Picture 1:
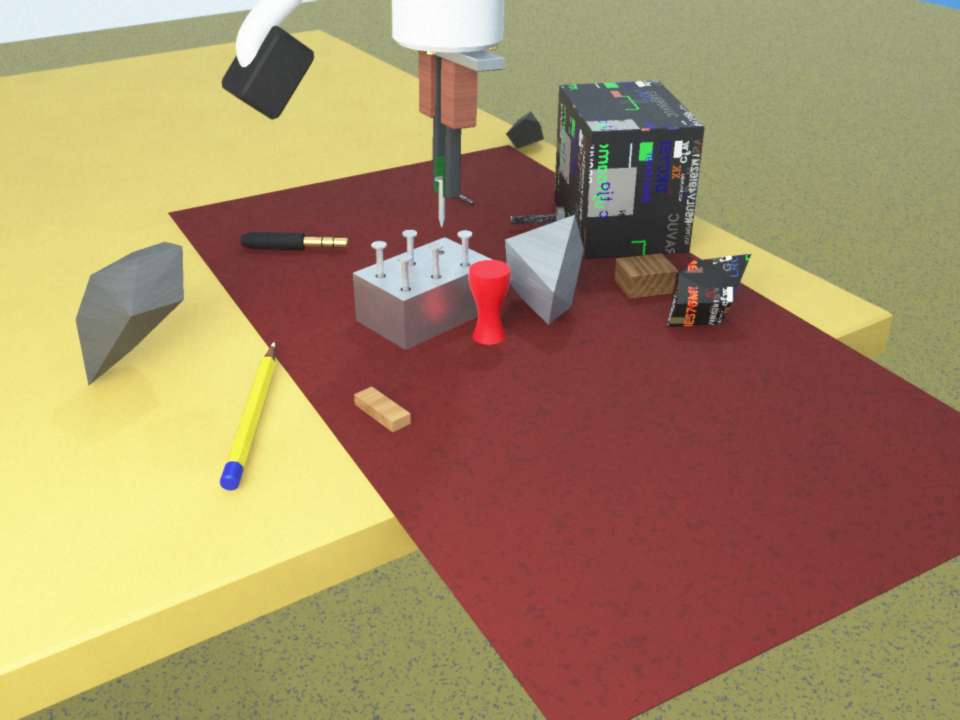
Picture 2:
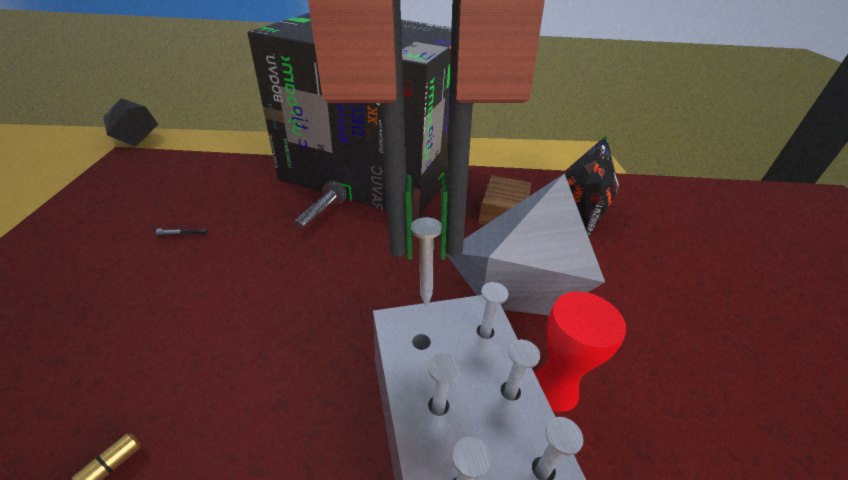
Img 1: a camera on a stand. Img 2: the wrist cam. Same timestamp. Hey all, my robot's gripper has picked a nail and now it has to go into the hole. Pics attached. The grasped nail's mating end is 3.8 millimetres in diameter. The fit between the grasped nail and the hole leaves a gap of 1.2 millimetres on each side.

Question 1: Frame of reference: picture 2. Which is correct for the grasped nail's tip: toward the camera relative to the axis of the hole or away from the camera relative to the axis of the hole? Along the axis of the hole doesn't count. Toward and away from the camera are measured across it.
Away
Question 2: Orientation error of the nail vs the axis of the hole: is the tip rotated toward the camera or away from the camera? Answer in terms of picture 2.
Toward
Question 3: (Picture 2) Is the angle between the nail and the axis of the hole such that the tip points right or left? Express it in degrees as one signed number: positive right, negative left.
3
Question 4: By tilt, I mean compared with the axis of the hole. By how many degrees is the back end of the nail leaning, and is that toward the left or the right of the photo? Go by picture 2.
3°, toward the left.
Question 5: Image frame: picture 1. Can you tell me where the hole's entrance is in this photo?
[439, 252]
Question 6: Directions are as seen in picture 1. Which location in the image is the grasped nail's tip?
[441, 227]
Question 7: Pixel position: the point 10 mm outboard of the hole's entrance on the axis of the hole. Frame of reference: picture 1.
[439, 237]
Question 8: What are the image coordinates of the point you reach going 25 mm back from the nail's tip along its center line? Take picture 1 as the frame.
[442, 186]
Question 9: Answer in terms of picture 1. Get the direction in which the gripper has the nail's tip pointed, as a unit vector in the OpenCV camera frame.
[-0.02, 0.89, 0.46]
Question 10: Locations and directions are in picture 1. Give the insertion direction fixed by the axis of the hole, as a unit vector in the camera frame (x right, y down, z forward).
[0.00, 0.85, 0.53]
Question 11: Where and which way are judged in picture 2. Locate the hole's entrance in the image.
[421, 341]
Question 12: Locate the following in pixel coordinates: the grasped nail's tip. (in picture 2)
[426, 306]
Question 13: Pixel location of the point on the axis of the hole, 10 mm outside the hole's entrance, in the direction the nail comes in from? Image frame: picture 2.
[423, 322]
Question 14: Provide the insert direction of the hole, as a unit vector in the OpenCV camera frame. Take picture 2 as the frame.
[-0.06, 0.76, 0.64]
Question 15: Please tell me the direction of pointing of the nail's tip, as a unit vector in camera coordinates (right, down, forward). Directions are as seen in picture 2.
[0.00, 0.80, 0.60]
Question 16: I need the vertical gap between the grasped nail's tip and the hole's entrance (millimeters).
16.4 mm
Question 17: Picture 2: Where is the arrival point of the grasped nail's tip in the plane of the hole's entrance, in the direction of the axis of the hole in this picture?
[423, 338]
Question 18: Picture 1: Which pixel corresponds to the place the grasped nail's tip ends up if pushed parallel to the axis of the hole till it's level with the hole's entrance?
[442, 252]
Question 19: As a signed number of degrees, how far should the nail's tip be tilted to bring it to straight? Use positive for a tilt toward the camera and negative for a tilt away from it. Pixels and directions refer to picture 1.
-4°
